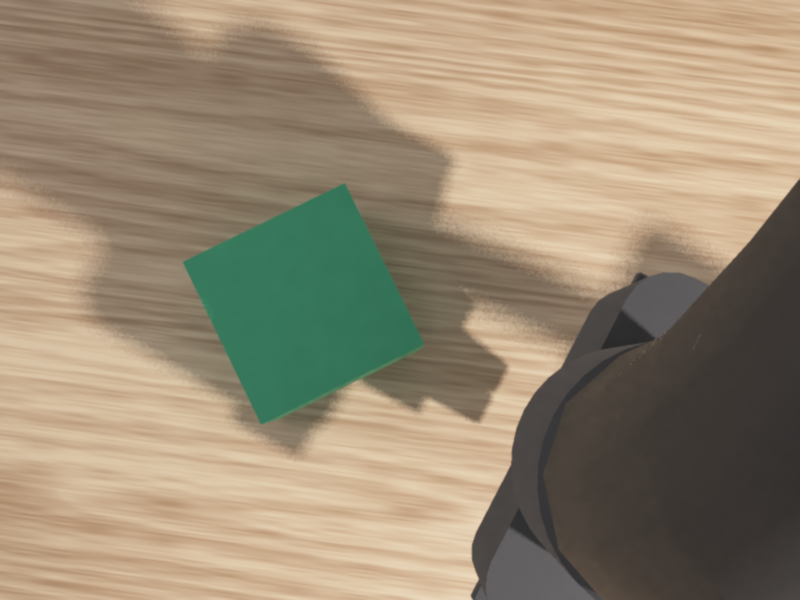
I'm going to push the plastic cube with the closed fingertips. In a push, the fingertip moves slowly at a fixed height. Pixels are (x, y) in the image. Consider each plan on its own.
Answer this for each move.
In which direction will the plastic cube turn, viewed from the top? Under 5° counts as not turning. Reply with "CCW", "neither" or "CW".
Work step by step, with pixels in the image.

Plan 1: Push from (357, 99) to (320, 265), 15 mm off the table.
Center of mass: (309, 308)
Looking along the push, its line passes 1 mm right of the center of mass.
The fingertip meets that side 38° from head-on, so it slides along it, and the force ends up left of the center of mass.
That turns it clockwise.
Answer: CW

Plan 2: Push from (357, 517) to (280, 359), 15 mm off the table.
Center of mass: (309, 308)
Looking along the push, its line passes 15 mm left of the center of mass.
Pushing on the left turns it clockwise.
Answer: CW

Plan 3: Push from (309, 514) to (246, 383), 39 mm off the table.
Center of mass: (309, 308)
Looking along the push, its line passes 25 mm left of the center of mass.
Pushing on the left turns it clockwise.
Answer: CW

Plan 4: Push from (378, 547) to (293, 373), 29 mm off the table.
Center of mass: (309, 308)
Looking along the push, its line passes 12 mm left of the center of mass.
Pushing on the left turns it clockwise.
Answer: CW

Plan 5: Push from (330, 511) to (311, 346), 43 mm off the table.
Center of mass: (309, 308)
Looking along the push, its line passes 1 mm right of the center of mass.
That leaves almost no lever to turn it.
Answer: neither
